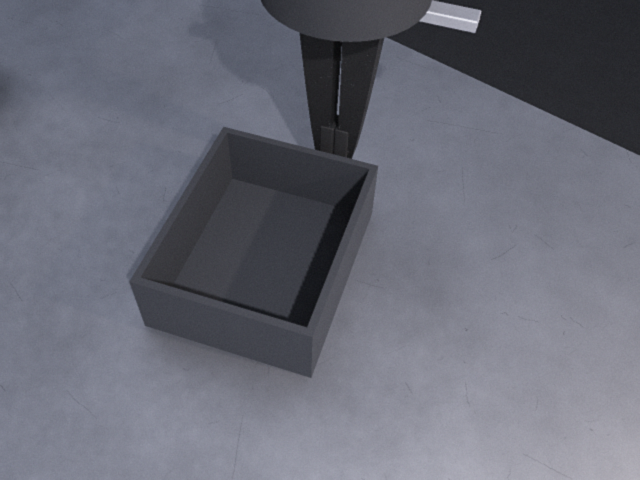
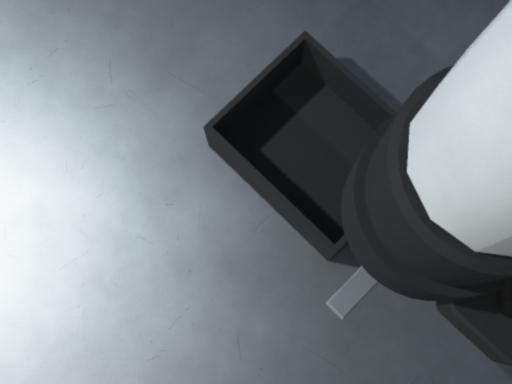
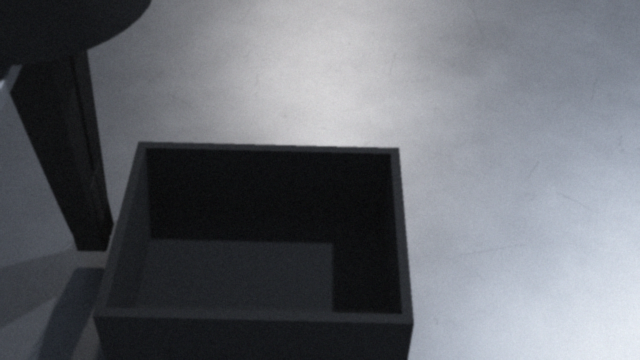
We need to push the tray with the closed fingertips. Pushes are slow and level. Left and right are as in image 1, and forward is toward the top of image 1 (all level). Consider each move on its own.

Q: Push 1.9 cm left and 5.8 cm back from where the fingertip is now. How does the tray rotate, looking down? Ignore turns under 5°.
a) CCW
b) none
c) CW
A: c

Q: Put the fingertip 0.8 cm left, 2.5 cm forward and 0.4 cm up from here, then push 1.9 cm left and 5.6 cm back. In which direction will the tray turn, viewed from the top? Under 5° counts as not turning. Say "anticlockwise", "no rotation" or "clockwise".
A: no rotation

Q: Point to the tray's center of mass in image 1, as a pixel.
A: [264, 250]

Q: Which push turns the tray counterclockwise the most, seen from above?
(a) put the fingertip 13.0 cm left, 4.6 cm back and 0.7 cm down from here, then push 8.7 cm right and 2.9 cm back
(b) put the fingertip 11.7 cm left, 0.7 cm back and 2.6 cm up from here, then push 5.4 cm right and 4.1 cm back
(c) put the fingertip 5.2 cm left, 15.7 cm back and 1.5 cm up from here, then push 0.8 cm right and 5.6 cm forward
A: (a)

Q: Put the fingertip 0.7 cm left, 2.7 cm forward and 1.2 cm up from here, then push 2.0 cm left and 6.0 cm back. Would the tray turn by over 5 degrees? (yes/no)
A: no

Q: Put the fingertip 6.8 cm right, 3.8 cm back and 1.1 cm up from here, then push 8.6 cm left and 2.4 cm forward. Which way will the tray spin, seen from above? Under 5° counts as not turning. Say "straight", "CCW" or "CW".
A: CCW

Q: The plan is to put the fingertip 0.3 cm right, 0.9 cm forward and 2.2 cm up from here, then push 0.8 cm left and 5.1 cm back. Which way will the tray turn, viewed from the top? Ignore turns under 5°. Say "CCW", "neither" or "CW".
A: CW

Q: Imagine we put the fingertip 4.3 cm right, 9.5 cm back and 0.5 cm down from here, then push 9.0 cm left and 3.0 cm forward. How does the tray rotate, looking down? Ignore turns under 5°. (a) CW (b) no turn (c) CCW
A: b

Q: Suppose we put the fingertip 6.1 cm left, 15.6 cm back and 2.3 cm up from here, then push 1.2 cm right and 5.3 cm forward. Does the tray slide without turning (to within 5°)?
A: Yes.
